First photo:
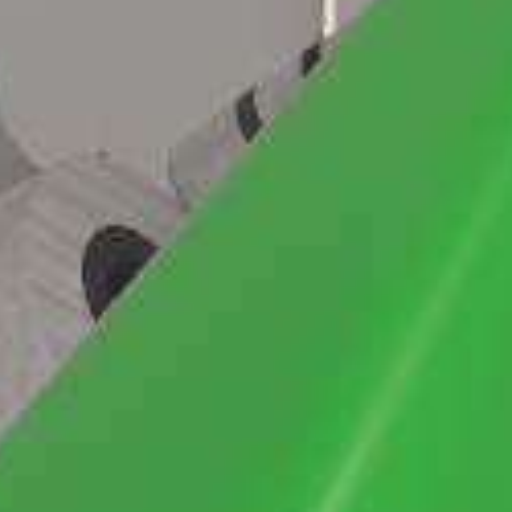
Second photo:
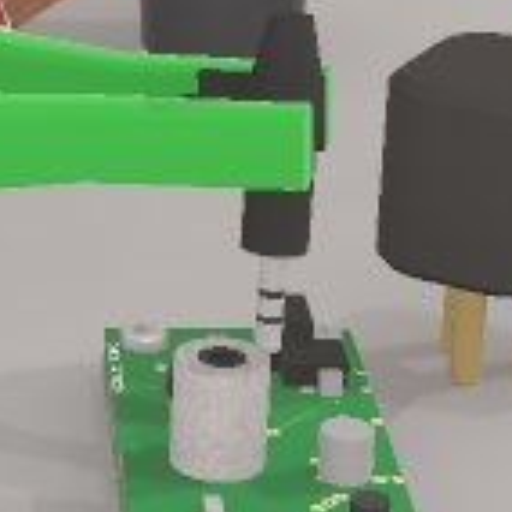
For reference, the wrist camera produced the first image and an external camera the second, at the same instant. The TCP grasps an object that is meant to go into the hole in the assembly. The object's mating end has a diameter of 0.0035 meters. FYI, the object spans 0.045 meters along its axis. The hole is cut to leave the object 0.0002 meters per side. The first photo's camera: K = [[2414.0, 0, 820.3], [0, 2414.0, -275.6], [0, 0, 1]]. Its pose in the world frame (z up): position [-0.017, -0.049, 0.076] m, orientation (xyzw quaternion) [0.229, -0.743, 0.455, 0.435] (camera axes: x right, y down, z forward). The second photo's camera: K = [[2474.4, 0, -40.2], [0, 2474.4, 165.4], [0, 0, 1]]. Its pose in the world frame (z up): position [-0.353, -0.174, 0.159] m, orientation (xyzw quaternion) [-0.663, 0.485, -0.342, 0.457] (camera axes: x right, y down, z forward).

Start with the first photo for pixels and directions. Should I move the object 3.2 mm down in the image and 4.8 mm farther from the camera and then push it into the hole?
Not yet. That move goes the wrong way. Swing the object's tail end 5° down in the image and 3° farther from the camera, pivoting on its tip. Shift the object 3.2 mm down in the image and 4.8 mm closer to the camera. Then push it straight in.
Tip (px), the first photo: (191, 183)
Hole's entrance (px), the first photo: (139, 303)
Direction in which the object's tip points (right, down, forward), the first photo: [-0.79, 0.55, 0.26]
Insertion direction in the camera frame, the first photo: [-0.85, 0.48, 0.21]
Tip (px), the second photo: (266, 351)
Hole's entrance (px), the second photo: (222, 357)
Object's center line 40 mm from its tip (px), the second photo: (288, 50)
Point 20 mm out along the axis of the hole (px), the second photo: (229, 215)
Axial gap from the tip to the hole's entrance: 1.6 mm
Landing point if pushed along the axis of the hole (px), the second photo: (266, 361)
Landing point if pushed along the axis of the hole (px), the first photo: (160, 199)
